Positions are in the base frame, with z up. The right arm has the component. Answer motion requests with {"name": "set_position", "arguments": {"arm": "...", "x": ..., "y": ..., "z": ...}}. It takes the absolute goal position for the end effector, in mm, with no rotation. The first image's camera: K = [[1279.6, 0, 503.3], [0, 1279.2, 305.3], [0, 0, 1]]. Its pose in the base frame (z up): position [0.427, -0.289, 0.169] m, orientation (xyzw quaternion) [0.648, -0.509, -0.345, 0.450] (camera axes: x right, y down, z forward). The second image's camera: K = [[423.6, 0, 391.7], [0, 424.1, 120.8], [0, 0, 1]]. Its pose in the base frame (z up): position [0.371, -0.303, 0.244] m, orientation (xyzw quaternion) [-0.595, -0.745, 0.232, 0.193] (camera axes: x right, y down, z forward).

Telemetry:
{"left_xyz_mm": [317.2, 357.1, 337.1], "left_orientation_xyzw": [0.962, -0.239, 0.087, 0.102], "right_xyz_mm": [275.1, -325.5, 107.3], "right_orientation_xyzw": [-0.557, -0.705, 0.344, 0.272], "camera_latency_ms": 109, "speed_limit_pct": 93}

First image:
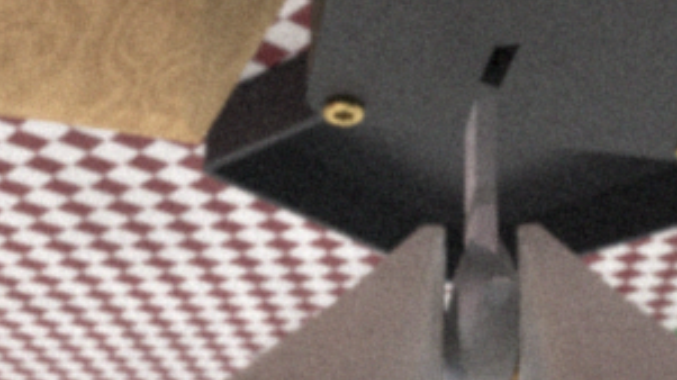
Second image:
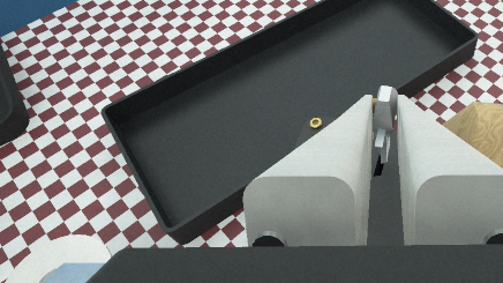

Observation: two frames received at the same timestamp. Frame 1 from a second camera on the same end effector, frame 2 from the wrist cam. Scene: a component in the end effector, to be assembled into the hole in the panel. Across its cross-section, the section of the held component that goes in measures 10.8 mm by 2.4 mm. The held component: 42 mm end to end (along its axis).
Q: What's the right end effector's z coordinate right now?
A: 107.3
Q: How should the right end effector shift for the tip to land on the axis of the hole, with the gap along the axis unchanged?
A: {"name": "set_position", "arguments": {"arm": "right", "x": 277.9, "y": -327.5, "z": 107.3}}
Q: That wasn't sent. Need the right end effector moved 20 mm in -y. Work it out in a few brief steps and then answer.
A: Now at [275.1, -325.5, 107.3]
Move by [0.0, -20.0, 0.0]
x: 275.1 + 0.0 = 275.1
y: -325.5 - 20.0 = -345.5
z: 107.3 + 0.0 = 107.3
Answer: {"name": "set_position", "arguments": {"arm": "right", "x": 275.1, "y": -345.5, "z": 107.3}}
